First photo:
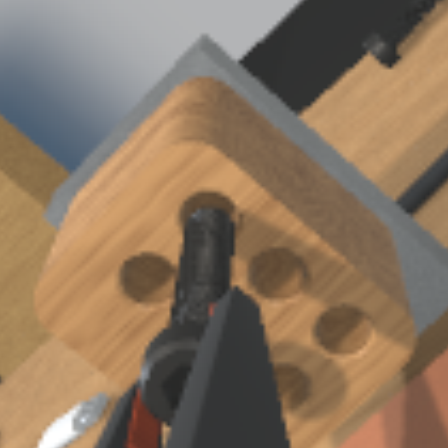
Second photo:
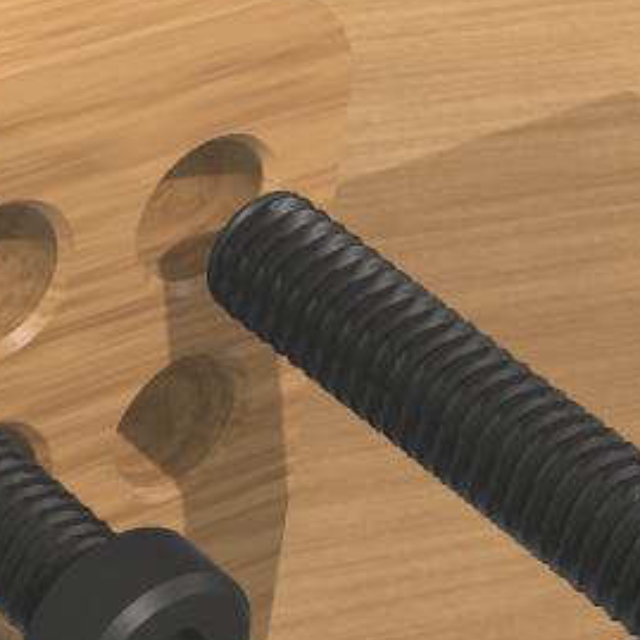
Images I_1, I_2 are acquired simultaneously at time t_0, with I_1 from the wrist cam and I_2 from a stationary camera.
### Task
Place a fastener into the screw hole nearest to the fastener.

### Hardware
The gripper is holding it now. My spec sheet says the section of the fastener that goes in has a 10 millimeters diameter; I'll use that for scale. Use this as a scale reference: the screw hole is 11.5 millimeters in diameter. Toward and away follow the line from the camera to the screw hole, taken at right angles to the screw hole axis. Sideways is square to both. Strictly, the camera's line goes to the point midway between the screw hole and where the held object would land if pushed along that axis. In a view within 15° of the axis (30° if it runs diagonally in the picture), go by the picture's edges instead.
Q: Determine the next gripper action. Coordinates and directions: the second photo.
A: It's lined up and straight, so slide it straight in.
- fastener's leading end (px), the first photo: (210, 228)
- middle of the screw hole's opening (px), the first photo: (210, 219)
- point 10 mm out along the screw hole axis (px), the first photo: (207, 240)
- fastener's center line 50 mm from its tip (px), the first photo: (194, 355)
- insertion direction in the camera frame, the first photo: [0.00, -0.32, 0.95]
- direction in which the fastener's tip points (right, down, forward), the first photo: [0.00, -0.32, 0.95]
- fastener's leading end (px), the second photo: (257, 248)
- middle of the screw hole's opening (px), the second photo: (208, 216)
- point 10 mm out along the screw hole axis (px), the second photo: (295, 284)
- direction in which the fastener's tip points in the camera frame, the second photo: [-0.60, -0.51, 0.61]
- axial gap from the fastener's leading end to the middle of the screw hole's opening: 5.1 mm
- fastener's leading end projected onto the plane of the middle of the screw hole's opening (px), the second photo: (213, 214)
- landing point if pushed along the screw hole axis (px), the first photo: (211, 218)
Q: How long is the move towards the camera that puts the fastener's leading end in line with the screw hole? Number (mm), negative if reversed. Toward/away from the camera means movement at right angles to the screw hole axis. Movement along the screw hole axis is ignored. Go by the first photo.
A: -0.4
